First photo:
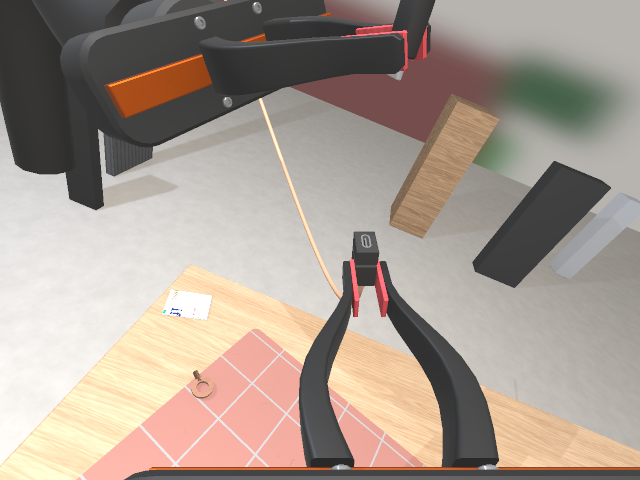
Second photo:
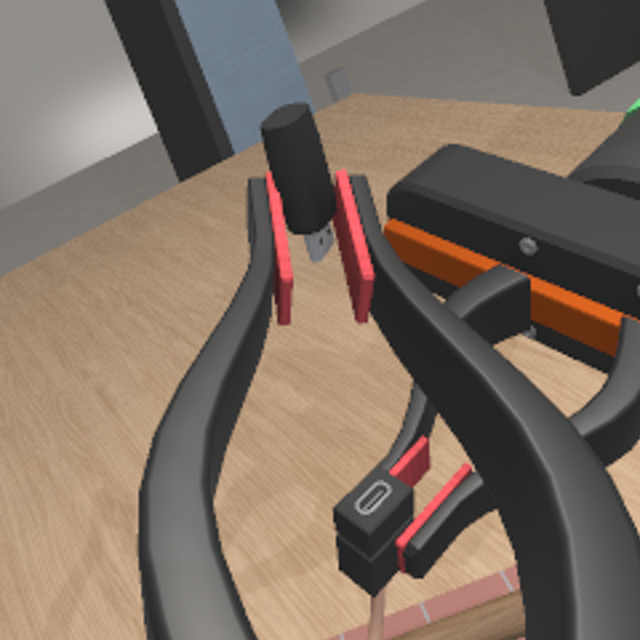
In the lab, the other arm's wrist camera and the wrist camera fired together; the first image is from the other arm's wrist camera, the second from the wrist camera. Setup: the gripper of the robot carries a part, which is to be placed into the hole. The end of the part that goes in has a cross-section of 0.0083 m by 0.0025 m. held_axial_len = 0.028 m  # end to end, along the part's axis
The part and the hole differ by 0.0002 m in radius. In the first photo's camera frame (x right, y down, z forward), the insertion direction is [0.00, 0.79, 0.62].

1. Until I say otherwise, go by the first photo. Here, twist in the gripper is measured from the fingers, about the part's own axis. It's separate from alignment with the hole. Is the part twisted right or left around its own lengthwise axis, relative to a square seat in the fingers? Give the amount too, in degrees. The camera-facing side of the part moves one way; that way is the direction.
32 deg left

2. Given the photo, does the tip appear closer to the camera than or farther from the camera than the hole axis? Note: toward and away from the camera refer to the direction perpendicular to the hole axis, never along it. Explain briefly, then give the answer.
The first photo: tip at (393, 77), hole at (366, 241)
The second photo: tip at (323, 251), hole at (373, 497)
Let g be the gap along the axis, d the offset away from the first photo's camera, and s the offset to the right in the first photo
s ≈ 2.9 mm
In the first photo it looks 58.5 mm out along the axis: 0.79 g + 0.61 d - 0.01 s = 58.5
In the second photo it looks 42.7 mm out along the axis: 0.62 g - 0.48 d + 0.62 s = 42.7
Solving: g = 70.0 mm, d = 5.2 mm
So: farther

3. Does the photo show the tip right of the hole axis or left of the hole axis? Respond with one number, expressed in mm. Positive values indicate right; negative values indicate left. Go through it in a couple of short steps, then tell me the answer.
Tip at (393, 77), hole at (366, 241)
Gap along the axis ≈ 69.9 mm
Pushed straight in, it lands at (372, 235)
Its miss has a component of 6.1 px right
Scale that way ≈ 2.1 px/mm
Offset = 6.1 / 2.1 = 2.9 mm
So: +2.9

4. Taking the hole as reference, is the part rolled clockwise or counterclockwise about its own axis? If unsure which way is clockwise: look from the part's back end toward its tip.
counterclockwise

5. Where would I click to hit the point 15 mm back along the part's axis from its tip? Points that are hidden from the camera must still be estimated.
(408, 27)

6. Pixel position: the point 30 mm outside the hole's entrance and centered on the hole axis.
(372, 184)

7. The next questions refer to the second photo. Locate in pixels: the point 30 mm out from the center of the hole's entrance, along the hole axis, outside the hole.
(366, 401)

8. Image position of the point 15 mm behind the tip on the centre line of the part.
(303, 181)

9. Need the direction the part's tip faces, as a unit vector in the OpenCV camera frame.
[0.29, 0.90, 0.32]

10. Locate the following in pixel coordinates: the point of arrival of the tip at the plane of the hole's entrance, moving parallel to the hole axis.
(346, 501)
